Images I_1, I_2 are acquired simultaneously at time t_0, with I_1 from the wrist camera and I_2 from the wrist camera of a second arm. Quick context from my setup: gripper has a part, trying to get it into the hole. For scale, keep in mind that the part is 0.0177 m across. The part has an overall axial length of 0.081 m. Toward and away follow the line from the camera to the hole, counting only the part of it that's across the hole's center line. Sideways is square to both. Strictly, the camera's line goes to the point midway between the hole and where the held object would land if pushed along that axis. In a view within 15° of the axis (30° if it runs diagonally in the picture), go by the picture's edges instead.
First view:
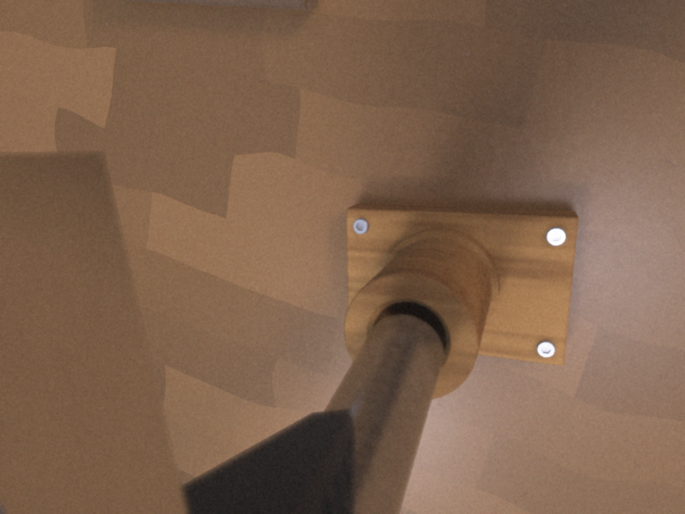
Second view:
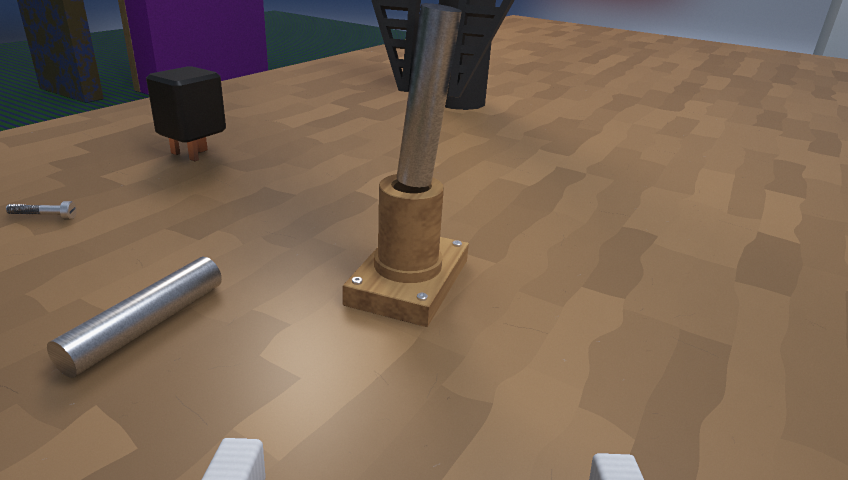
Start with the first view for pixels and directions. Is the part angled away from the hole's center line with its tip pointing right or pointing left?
left
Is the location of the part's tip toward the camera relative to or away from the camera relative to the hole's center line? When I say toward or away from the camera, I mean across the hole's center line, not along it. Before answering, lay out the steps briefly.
The first view: tip at [405, 349], hole at [407, 339]
The second view: tip at [414, 179], hole at [411, 185]
Let g be the gap along the axis, d the offset away from the first view's camera, and s the offset to the right in the first view
s ≈ 0.7 mm
In the first view it looks 2.2 mm out along the axis: 0.45 g + 0.89 d - 0.01 s = 2.2
In the second view it looks 2.8 mm out along the axis: 0.92 g - 0.28 d + 0.27 s = 2.8
Solving: g = 3.1 mm, d = 0.9 mm
Answer: away
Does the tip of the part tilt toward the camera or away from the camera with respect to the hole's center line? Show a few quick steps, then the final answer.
Tip at [405, 349]
30 mm back along its center line: [369, 432]
If it were straight, that would be at [365, 417]
The difference has a component of 11.1 px away from the camera
At about 4.64 px/mm, that's 11.1 / 4.64 = 2.4 mm
Its tail end leans asin(2.4 / 30) = 5° that way, so its tip points toward the camera
Answer: toward
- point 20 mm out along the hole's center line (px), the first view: [384, 377]
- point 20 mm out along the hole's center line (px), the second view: [413, 146]
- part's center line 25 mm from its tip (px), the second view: [421, 131]
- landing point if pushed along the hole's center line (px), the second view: [413, 185]
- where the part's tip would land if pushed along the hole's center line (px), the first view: [408, 343]
